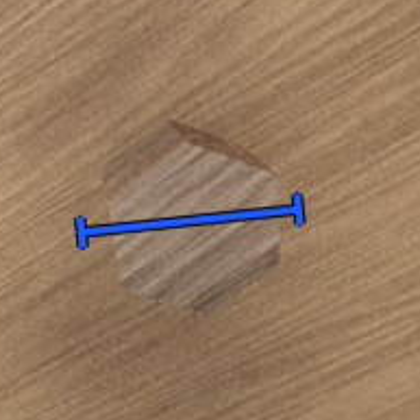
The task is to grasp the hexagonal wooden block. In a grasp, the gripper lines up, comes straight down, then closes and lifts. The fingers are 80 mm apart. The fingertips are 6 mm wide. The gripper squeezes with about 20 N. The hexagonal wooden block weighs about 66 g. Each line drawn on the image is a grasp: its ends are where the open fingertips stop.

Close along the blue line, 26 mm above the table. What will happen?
It's held firmly, and lifts cleanly.
